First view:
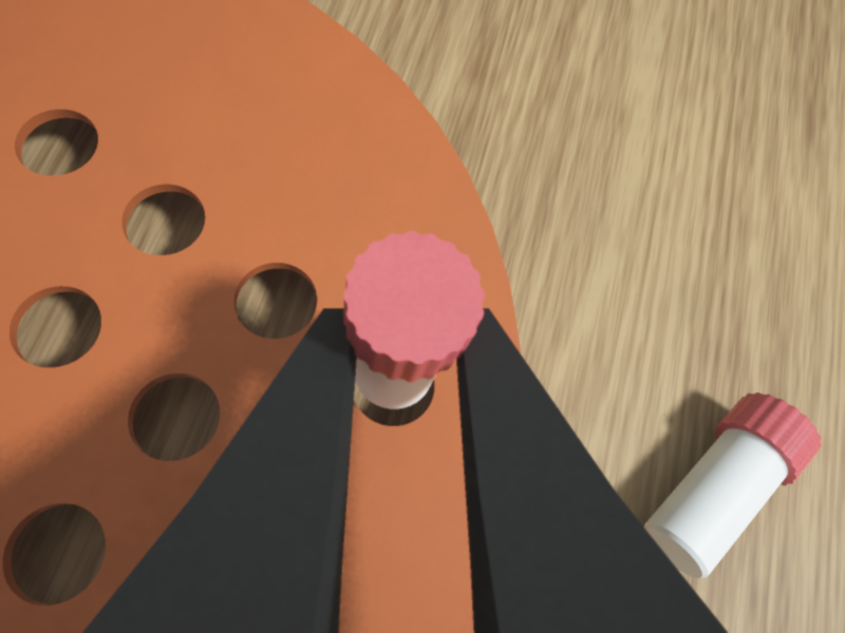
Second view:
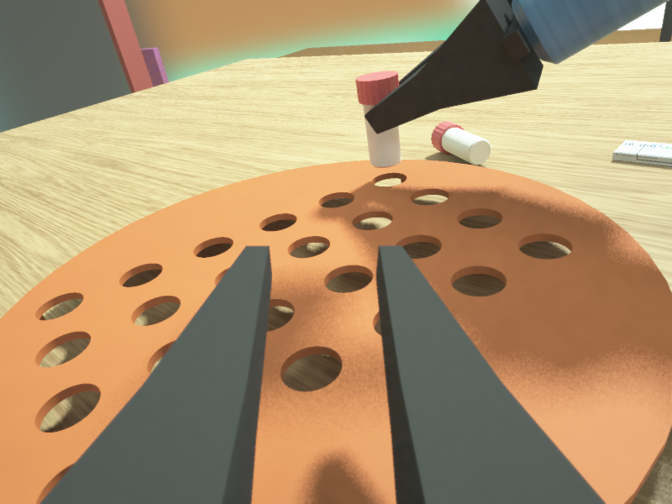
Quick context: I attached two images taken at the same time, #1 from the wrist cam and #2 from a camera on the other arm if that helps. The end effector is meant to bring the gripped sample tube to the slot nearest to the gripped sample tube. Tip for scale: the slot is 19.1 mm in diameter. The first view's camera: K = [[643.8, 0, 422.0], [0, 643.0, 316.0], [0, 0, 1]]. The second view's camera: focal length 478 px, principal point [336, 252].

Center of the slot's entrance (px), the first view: [393, 384]
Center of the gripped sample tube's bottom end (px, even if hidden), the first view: [393, 370]
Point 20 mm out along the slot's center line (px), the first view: [400, 361]
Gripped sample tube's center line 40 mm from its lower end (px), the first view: [411, 306]
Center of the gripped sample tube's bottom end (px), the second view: [385, 162]
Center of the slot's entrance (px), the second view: [389, 179]
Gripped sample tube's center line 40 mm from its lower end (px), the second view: [377, 86]
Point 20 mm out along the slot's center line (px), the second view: [385, 144]
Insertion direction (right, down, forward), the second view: [0.16, 0.85, 0.50]
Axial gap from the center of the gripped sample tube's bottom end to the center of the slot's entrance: 10.0 mm
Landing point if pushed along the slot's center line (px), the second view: [387, 180]
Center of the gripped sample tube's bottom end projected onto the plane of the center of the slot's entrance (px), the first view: [390, 381]
